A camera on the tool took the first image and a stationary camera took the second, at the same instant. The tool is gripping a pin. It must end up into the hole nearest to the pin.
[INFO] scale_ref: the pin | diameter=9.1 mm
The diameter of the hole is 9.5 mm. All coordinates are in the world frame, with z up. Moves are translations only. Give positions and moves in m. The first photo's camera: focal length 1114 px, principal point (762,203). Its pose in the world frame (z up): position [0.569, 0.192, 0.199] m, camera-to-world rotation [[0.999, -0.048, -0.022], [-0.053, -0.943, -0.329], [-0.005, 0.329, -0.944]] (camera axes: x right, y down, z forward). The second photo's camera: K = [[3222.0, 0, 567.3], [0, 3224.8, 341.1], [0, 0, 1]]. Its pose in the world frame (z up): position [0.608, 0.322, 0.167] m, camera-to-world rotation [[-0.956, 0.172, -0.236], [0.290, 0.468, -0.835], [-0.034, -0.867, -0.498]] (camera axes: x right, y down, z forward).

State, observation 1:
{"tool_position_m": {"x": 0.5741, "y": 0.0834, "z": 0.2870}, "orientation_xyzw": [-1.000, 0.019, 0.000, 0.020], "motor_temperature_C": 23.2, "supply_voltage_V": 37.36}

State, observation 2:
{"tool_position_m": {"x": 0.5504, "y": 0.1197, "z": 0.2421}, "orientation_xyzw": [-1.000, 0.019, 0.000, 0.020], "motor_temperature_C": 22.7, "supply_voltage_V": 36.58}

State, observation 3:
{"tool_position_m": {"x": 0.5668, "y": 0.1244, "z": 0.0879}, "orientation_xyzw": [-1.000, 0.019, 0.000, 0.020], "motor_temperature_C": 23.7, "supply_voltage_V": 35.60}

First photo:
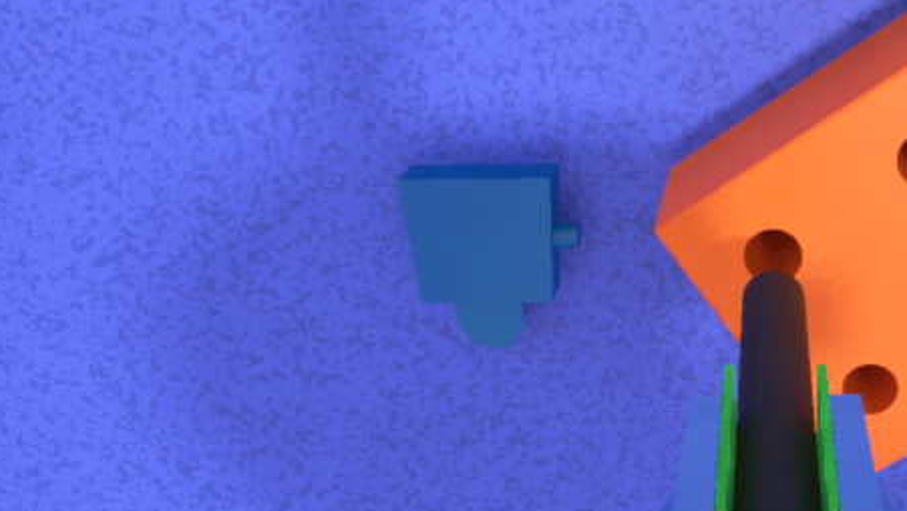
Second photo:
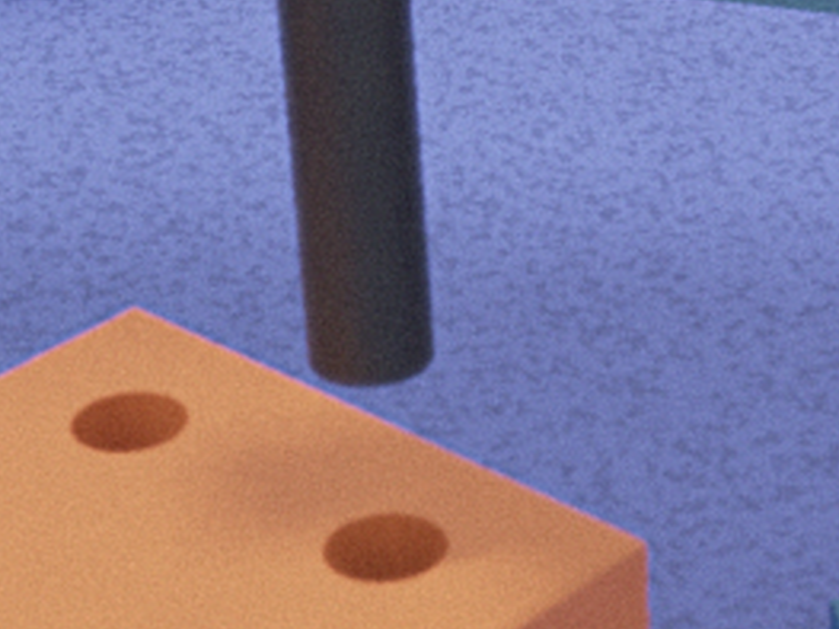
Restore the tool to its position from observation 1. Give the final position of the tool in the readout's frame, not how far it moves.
{"x": 0.5741, "y": 0.0834, "z": 0.2870}
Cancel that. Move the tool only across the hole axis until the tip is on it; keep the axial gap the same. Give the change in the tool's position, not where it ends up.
{"x": 0.0000, "y": 0.0000, "z": 0.0000}
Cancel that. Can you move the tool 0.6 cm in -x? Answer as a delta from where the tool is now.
{"x": -0.0060, "y": 0.0000, "z": 0.0000}
